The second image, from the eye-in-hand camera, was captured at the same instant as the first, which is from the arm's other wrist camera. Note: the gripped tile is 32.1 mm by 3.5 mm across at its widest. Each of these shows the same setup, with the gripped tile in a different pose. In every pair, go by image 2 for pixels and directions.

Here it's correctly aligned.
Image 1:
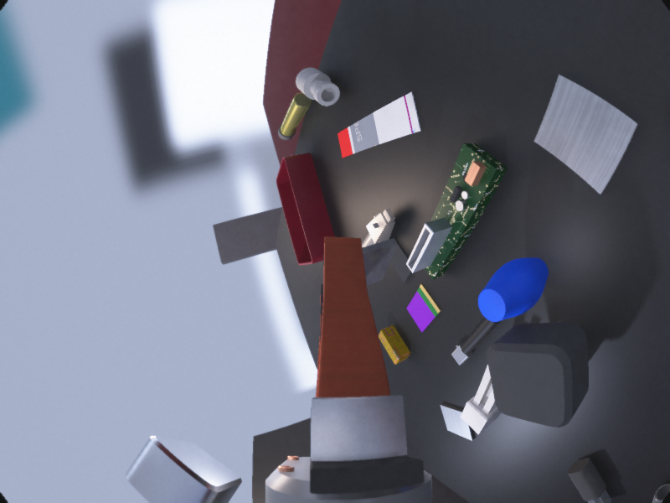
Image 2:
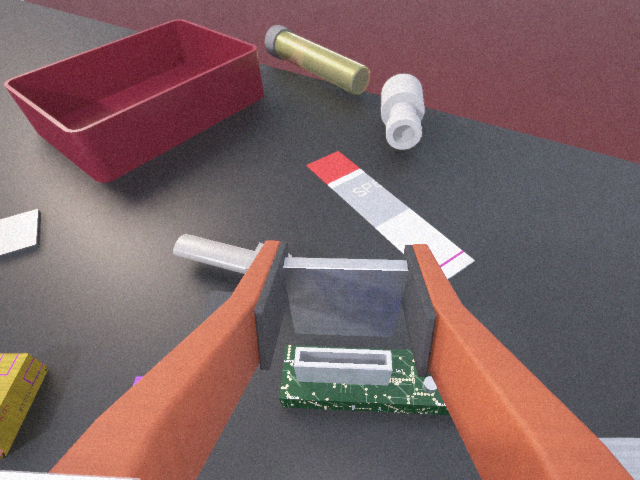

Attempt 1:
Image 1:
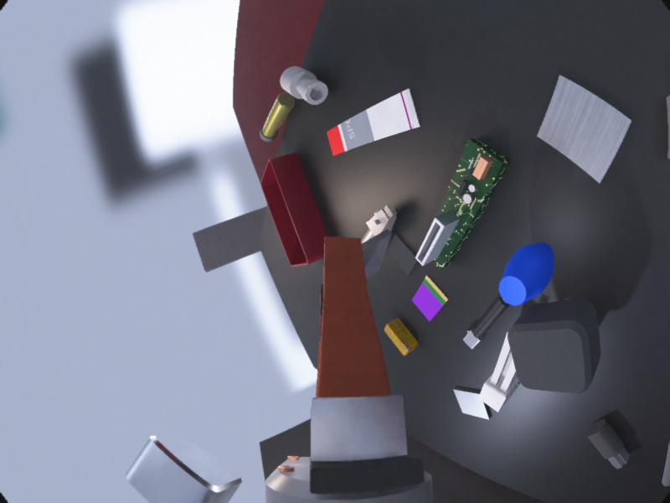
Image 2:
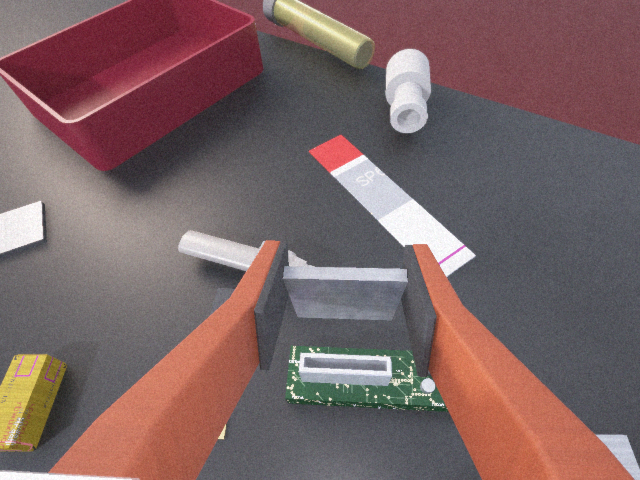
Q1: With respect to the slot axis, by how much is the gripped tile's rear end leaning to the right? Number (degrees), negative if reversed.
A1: 0
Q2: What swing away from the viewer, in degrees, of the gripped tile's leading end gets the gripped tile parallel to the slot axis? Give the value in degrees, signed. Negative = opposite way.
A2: -7
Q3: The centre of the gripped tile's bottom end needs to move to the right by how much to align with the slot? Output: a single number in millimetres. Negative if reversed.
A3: 0.6
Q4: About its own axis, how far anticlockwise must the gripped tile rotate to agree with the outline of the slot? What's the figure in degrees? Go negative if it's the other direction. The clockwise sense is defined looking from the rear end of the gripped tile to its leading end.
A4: 0
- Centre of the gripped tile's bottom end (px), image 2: [344, 314]
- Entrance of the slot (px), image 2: [345, 364]
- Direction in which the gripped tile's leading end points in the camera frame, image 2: [0.05, 0.44, 0.89]

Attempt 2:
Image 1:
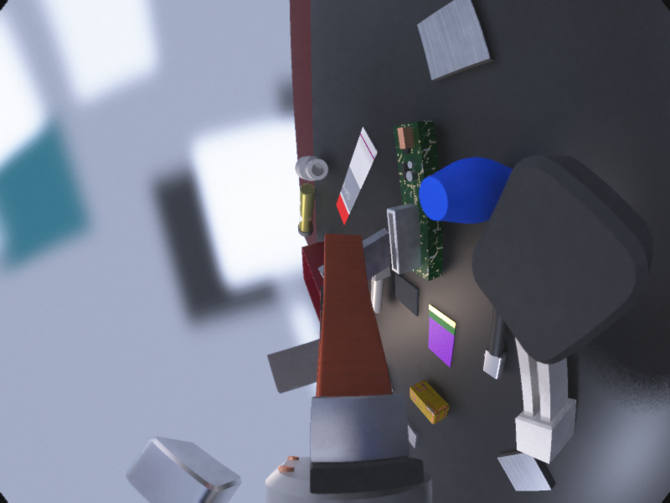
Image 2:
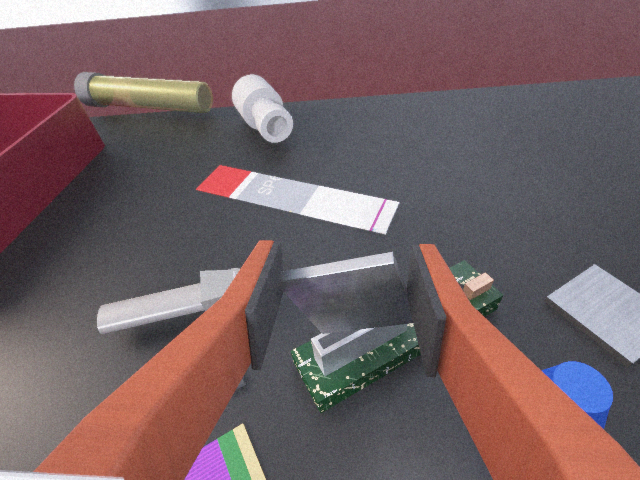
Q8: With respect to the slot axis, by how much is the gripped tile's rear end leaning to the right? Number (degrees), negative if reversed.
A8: -15
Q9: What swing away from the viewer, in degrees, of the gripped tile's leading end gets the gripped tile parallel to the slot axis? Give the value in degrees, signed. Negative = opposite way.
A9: -8
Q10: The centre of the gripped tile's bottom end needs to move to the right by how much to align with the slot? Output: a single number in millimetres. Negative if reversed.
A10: -2.3
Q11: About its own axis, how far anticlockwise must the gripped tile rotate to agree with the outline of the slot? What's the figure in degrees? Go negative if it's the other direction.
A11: 32
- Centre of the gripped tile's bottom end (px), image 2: [368, 323]
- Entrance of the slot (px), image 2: [361, 322]
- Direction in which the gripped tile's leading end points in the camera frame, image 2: [0.35, 0.55, 0.76]

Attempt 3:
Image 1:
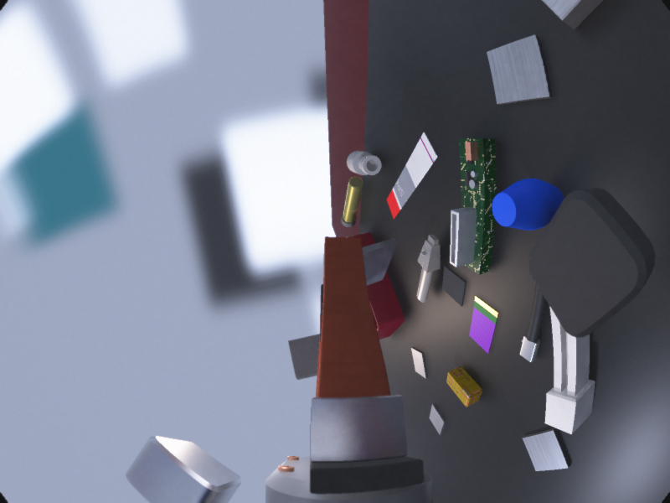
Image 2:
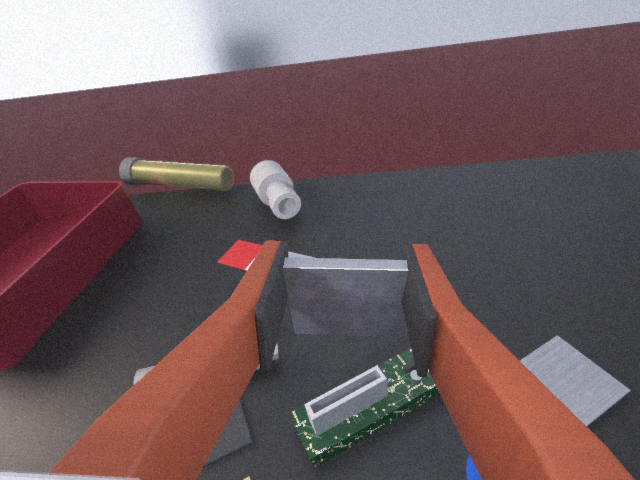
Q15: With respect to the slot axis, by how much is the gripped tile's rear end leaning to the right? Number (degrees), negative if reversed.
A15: 4
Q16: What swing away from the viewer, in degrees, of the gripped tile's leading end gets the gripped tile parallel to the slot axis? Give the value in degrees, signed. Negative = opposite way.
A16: -10
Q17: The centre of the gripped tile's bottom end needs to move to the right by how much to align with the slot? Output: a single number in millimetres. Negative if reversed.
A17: -2.4
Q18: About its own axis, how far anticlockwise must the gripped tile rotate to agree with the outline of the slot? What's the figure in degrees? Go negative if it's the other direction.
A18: 30
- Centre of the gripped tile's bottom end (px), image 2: [343, 330]
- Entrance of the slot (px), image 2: [346, 390]
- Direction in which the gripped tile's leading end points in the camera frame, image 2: [0.03, 0.64, 0.76]

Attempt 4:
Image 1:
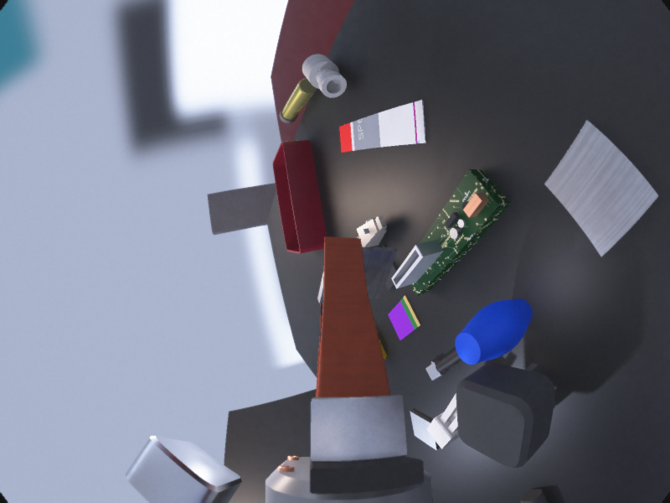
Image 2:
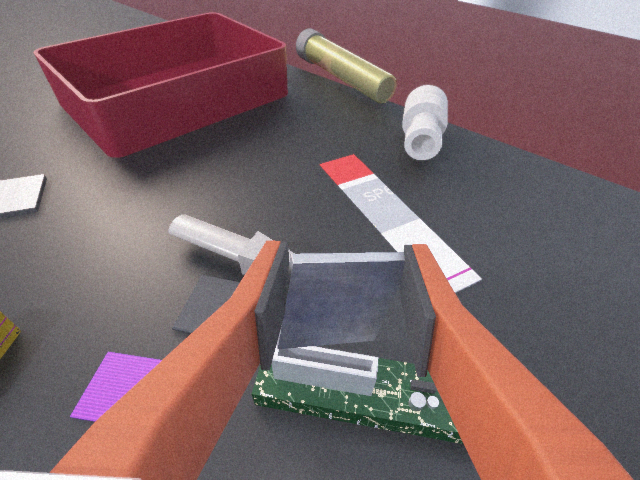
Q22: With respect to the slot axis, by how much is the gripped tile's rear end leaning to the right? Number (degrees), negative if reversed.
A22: 9
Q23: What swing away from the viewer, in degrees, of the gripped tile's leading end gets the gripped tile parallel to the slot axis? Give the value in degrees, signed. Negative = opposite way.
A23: 8
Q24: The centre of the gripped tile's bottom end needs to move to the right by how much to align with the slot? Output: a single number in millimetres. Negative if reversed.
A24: 0.0
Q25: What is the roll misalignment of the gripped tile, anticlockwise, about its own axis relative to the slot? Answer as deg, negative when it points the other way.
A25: 22
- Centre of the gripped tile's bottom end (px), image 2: [326, 340]
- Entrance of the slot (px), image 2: [325, 358]
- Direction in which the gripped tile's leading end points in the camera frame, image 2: [-0.19, 0.75, 0.63]

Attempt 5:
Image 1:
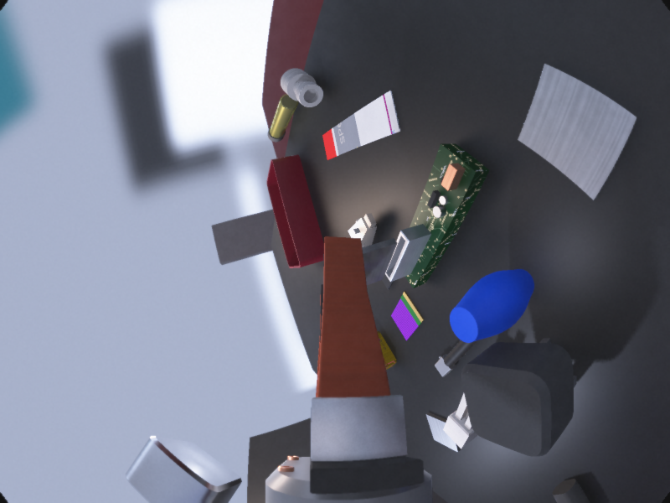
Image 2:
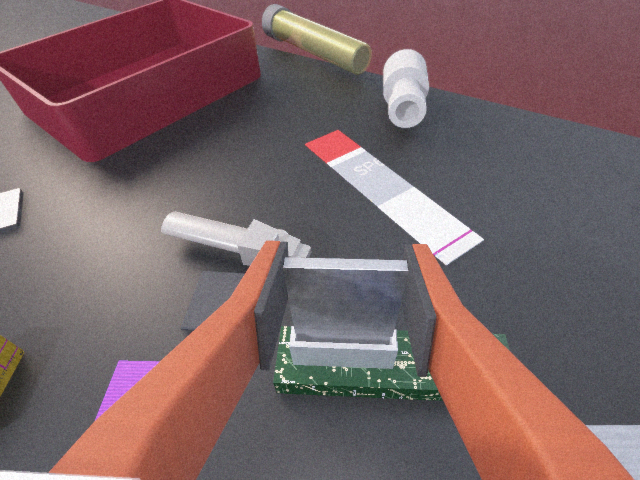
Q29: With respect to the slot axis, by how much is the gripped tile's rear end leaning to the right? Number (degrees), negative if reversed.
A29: 0
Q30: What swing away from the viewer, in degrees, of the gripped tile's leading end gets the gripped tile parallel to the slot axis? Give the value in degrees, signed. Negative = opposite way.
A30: 0
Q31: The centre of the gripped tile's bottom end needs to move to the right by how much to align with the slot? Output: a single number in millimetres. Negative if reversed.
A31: 0.0
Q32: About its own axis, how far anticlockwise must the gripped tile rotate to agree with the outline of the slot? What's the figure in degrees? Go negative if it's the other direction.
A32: 0
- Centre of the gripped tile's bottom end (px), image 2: [343, 330]
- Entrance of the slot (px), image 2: [343, 337]
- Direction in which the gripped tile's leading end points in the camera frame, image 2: [0.03, 0.64, 0.77]
